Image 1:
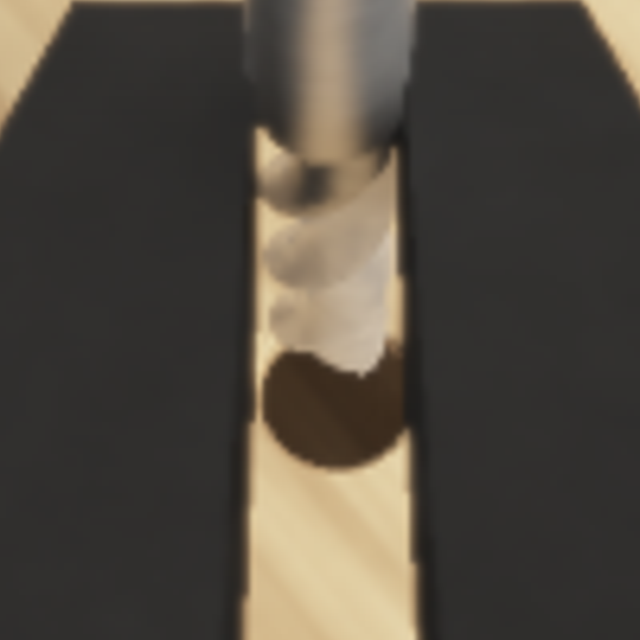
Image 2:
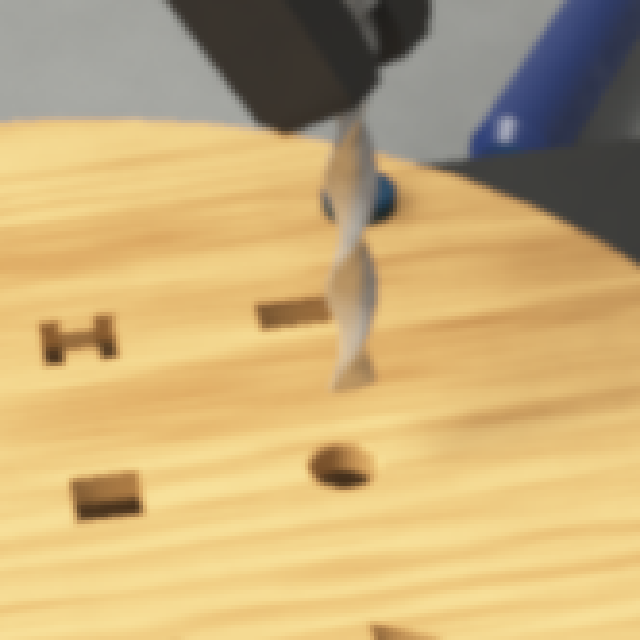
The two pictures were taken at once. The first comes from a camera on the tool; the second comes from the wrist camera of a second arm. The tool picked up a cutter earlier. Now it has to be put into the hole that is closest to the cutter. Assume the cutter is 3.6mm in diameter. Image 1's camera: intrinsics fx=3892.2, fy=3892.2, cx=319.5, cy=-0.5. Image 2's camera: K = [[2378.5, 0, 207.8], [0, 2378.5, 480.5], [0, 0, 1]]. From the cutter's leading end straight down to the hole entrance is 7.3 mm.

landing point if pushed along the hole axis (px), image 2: (352, 465)
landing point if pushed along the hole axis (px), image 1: (328, 373)
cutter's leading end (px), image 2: (352, 383)
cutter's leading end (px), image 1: (328, 330)
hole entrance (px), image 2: (344, 465)
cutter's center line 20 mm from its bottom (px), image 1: (328, 181)
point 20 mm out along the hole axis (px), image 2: (341, 230)
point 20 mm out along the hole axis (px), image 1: (337, 262)
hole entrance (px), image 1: (336, 390)
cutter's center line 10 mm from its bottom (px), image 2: (351, 264)
